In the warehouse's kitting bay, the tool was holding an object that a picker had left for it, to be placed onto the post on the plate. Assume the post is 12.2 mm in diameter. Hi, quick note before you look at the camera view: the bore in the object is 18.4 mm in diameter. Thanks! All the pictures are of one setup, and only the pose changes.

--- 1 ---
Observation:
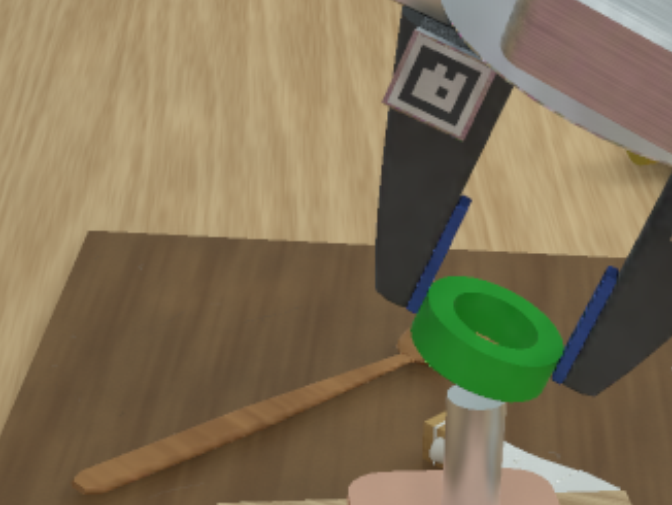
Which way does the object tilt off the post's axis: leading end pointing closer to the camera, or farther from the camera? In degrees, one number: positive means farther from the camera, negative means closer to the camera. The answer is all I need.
3.6

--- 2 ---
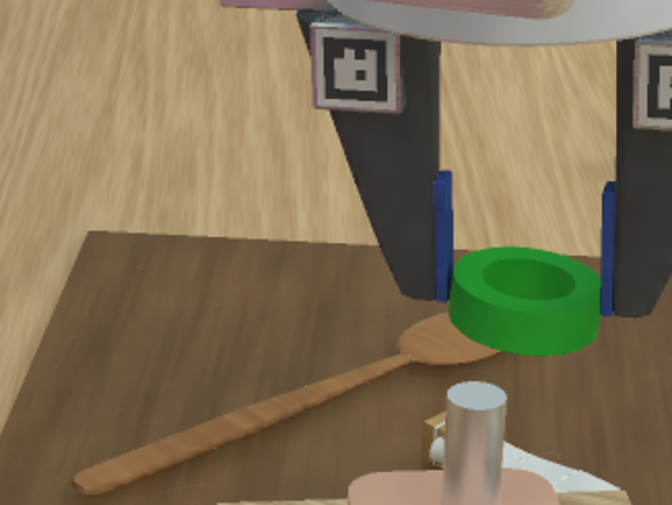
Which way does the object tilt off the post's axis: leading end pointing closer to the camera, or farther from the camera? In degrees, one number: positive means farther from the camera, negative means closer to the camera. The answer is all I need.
0.2

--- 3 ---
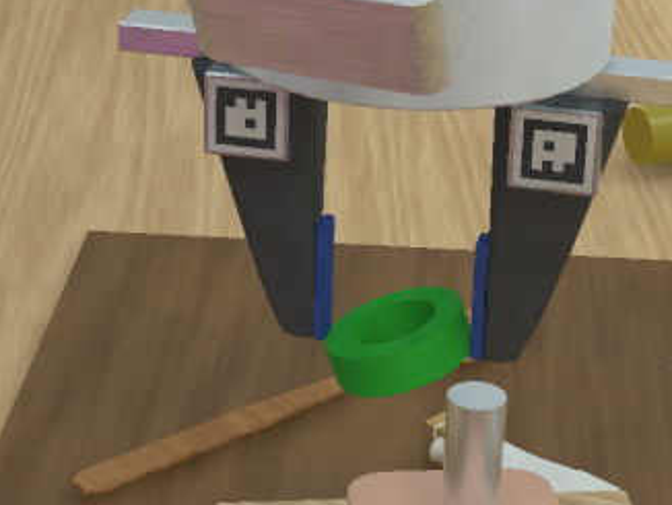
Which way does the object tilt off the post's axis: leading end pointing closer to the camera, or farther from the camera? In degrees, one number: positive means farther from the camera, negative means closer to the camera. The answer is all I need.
-0.8

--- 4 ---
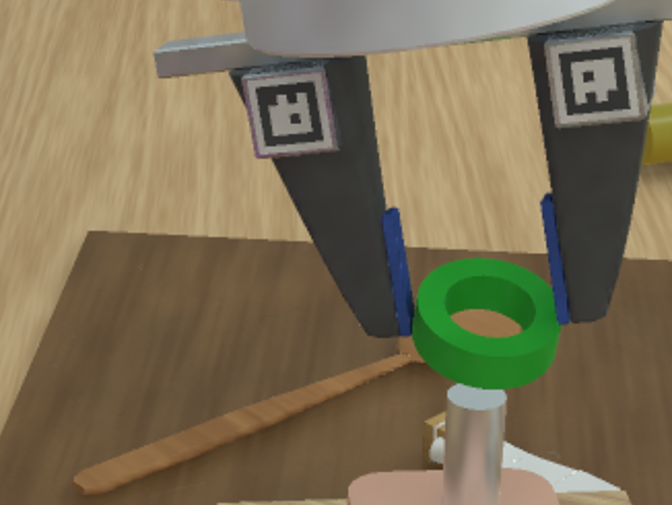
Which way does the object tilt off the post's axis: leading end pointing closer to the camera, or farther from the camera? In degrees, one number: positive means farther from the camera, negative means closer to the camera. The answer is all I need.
15.7

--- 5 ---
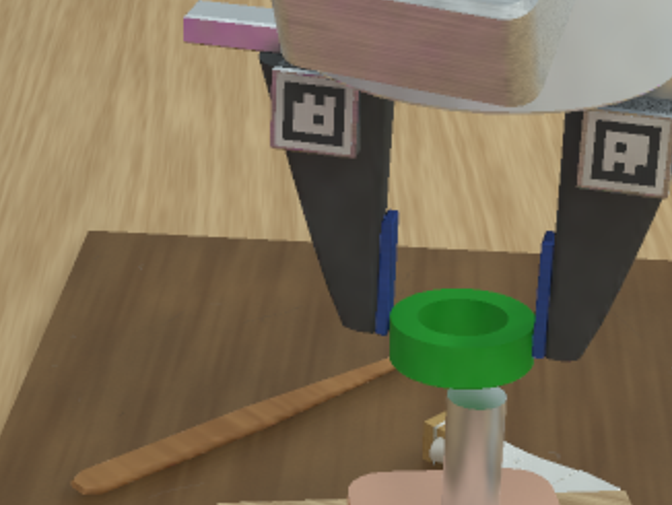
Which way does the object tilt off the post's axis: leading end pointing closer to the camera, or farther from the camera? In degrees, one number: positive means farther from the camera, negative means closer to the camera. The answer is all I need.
-2.0

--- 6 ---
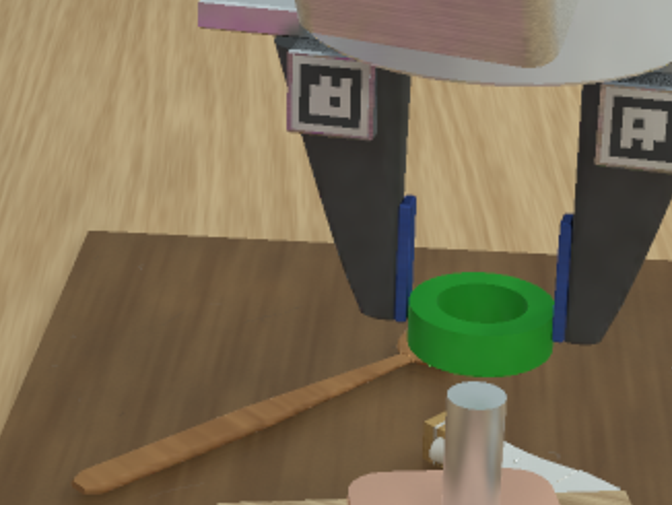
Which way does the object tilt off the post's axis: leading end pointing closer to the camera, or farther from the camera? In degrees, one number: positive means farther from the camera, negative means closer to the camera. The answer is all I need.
0.0

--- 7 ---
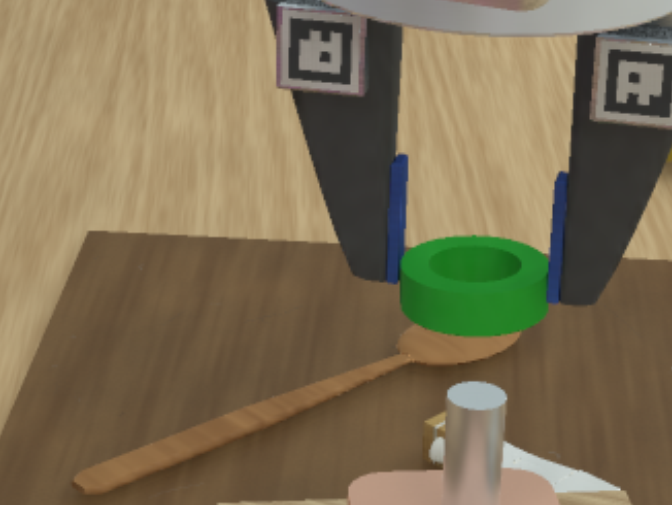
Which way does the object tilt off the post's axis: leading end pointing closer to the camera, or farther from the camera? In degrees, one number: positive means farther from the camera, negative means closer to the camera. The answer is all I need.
-1.4

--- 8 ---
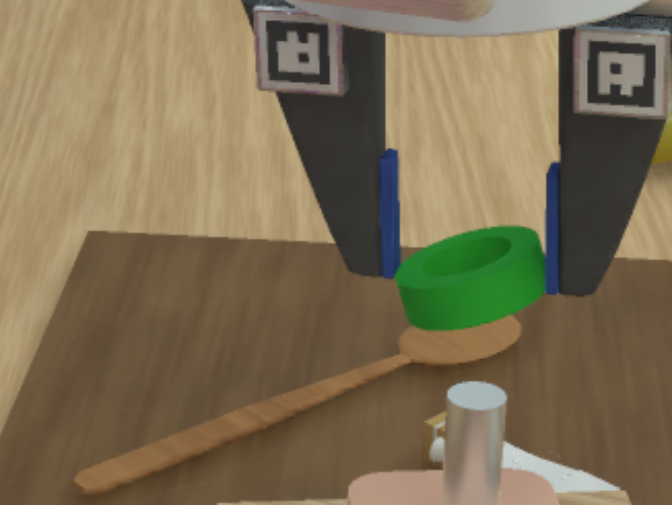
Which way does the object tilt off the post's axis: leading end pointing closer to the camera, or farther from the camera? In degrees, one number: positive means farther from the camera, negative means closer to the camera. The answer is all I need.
-4.3
